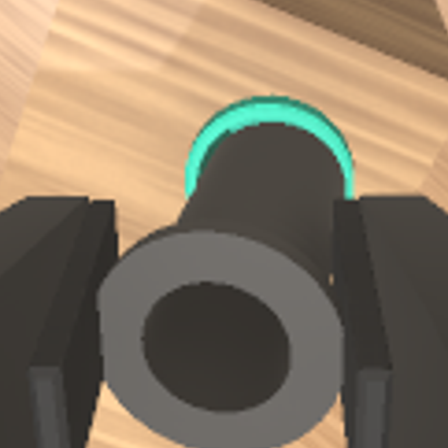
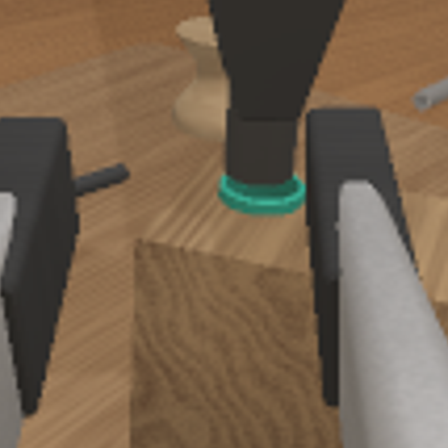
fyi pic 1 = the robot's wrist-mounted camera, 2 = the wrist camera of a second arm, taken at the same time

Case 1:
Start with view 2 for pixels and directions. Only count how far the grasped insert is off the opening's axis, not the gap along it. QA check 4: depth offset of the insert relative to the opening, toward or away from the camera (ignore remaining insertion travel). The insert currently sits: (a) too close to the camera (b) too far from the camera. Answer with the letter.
b

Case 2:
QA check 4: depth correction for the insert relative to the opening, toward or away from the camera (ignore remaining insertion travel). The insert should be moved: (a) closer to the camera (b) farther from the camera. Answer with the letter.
a

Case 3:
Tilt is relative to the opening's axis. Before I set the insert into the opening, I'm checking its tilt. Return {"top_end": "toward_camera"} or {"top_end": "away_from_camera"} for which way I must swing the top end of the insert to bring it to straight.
{"top_end": "away_from_camera"}

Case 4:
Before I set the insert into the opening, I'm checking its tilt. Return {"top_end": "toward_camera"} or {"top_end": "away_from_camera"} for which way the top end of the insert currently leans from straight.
{"top_end": "toward_camera"}

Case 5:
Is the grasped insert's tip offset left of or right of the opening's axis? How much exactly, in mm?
1.0 mm left

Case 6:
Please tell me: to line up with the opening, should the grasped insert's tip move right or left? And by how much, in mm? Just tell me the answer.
1.0 mm right
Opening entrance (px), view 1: x=268, y=186
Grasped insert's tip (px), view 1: x=275, y=189
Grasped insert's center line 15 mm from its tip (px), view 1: x=248, y=260
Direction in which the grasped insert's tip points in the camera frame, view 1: [0.21, -0.43, 0.88]
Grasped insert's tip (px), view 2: x=258, y=168
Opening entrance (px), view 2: x=262, y=183
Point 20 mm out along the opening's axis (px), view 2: x=270, y=86
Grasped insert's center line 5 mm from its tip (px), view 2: x=260, y=146
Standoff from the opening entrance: 2.8 mm
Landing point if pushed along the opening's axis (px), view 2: x=257, y=181
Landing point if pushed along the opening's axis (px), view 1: x=276, y=178

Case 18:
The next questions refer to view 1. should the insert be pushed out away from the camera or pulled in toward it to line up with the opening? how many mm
pushed out away from the camera, 1.0 mm
